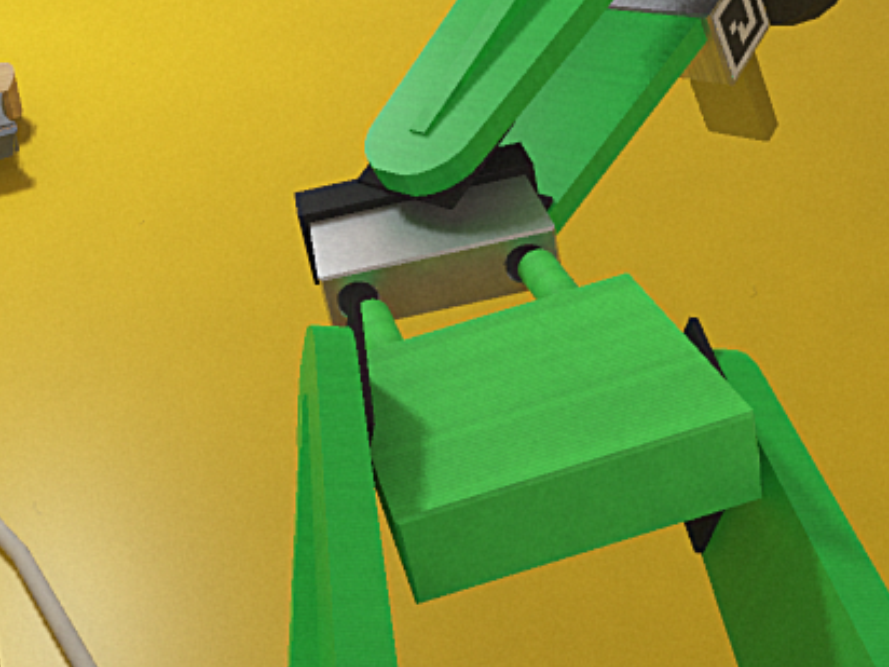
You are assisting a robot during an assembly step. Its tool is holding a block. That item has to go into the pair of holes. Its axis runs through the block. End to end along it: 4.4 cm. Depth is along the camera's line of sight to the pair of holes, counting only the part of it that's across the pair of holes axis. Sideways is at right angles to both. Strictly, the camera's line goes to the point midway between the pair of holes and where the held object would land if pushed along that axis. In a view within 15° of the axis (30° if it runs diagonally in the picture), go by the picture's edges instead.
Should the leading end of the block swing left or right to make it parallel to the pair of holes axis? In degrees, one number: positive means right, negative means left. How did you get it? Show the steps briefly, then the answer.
Leading end at (453, 290)
30 mm back along its center line: (534, 426)
If it were straight, that would be at (505, 435)
The difference has a component of 29.9 px right
At about 9.02 px/mm, that's 29.9 / 9.02 = 3.3 mm
Its back end leans asin(3.3 / 30) = 6° that way, so its leading end points left
Answer: 6
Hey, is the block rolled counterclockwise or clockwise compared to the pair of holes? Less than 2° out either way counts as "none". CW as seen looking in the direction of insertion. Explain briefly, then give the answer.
Across its leading end, its midline runs from (351, 320) to (554, 259)
Matched to the pair of holes, that would run from (351, 319) to (554, 261)
So it's rolled about 1° counterclockwise
Answer: none
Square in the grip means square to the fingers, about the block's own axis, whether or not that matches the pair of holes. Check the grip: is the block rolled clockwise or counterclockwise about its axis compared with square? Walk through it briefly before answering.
Across its leading end, its midline runs from (351, 320) to (554, 259)
Square in the fingers, that would run from (349, 289) to (554, 290)
So it's rolled about 19° counterclockwise
Answer: Counterclockwise
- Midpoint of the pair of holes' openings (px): (442, 282)
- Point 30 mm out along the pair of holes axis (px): (491, 423)
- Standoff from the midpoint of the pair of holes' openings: 2.7 mm
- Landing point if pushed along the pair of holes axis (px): (449, 279)
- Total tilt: 6°
